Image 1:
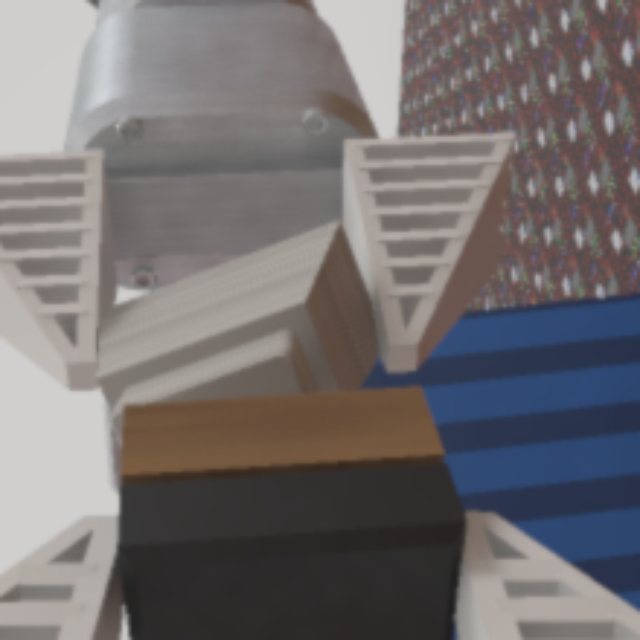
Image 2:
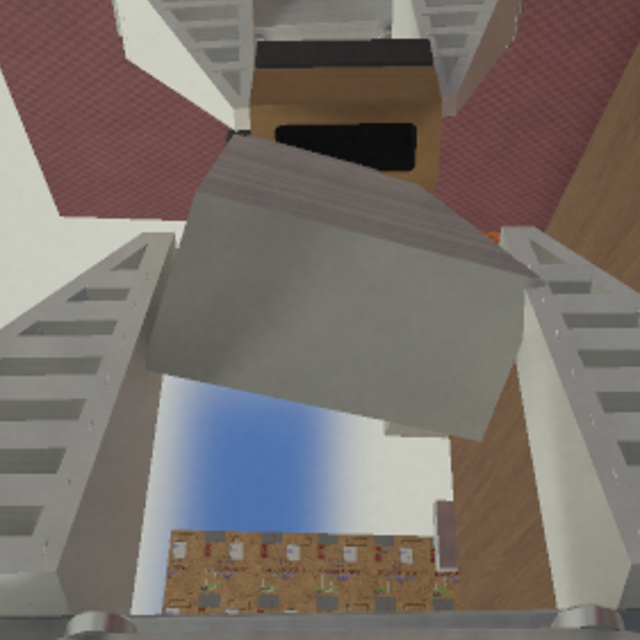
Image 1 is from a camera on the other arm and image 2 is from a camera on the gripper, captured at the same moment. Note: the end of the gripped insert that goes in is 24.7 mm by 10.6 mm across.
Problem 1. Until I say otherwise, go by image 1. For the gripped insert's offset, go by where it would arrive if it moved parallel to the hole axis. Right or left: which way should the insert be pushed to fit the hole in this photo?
It should be pushed to the right.
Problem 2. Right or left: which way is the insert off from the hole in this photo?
It's off to the left.
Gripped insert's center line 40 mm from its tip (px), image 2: (338, 293)
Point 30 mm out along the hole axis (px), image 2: (349, 269)
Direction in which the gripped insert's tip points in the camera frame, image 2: [-0.13, -0.25, 0.96]
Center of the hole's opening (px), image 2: (345, 148)
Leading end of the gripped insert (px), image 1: (211, 421)
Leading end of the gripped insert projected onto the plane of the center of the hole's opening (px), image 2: (306, 146)
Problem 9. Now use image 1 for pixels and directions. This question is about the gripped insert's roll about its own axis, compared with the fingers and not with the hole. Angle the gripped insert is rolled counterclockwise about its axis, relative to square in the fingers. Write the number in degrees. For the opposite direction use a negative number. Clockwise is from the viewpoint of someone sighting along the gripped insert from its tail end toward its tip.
-19.4
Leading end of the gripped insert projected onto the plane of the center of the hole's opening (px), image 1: (215, 470)
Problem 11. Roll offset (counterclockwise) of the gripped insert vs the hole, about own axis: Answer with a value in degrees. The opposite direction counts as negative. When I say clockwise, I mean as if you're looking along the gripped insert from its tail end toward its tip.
-20.6
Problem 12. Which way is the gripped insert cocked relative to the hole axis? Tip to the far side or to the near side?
Near side
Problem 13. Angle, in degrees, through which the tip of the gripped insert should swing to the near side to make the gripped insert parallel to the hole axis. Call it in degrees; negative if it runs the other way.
-18.4
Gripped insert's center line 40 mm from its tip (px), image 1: (240, 338)
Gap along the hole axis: 0.95 cm
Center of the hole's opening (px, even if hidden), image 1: (275, 461)
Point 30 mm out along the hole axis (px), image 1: (257, 325)
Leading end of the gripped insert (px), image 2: (304, 179)
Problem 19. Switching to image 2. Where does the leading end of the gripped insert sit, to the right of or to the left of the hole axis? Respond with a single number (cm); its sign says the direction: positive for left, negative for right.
0.71
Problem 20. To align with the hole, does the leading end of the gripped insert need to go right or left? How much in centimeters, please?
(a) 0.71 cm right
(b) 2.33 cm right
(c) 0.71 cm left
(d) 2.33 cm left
a
